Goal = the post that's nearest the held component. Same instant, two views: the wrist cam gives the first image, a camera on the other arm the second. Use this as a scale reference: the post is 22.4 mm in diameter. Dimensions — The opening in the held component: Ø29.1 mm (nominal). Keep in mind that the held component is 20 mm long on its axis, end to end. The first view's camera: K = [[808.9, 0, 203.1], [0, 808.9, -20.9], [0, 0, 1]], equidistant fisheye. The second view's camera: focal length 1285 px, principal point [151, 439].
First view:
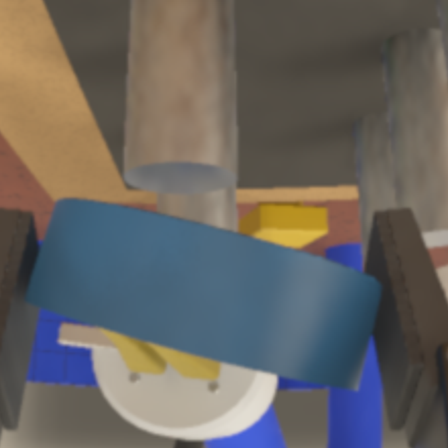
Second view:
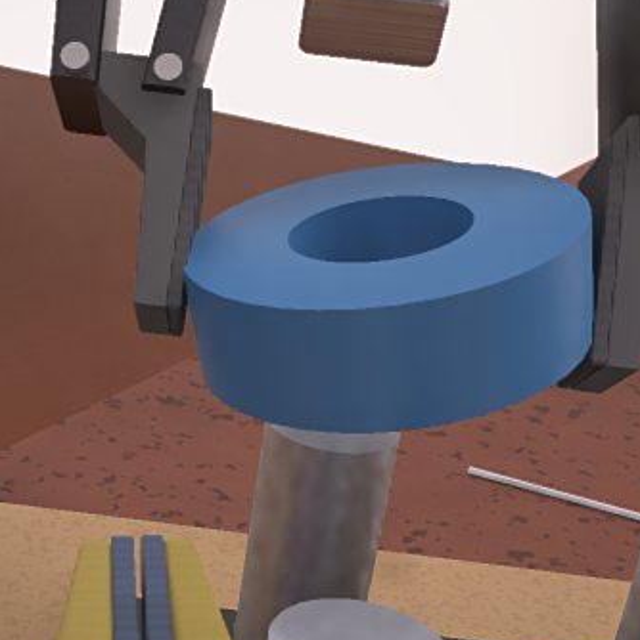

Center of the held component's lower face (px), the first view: [217, 250]
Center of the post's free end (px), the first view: [180, 179]
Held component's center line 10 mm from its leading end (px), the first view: [203, 300]
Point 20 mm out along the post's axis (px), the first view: [179, 278]
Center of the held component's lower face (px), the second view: [390, 340]
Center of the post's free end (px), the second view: [333, 424]
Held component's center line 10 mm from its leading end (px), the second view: [384, 284]
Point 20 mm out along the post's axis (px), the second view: [352, 311]
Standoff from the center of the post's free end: 0.0150 m
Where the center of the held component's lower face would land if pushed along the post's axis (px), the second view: [374, 423]
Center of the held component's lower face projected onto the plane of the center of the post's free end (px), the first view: [216, 175]
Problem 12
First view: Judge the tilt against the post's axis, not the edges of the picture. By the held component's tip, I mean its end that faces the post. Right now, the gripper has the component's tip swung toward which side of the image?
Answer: Right
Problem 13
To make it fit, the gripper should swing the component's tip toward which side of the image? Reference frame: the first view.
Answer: Left
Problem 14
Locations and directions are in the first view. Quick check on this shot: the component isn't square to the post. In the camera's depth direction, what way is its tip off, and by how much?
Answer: Toward the camera, 5°
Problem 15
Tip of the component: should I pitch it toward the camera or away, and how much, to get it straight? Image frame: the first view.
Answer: Away, 5°
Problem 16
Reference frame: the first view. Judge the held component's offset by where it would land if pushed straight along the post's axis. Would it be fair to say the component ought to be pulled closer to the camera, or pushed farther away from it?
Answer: pushed
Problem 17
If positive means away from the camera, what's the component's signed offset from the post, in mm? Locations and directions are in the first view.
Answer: -2.9 mm
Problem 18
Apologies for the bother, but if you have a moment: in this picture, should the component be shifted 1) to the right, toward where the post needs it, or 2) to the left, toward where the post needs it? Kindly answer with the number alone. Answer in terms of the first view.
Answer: 2
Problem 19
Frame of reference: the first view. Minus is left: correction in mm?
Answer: -7.1 mm
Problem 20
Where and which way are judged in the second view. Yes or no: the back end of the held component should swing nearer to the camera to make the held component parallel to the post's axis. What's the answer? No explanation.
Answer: No
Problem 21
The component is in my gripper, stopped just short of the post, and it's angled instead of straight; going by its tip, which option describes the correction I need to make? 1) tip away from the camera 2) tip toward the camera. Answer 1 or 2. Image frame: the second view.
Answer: 2
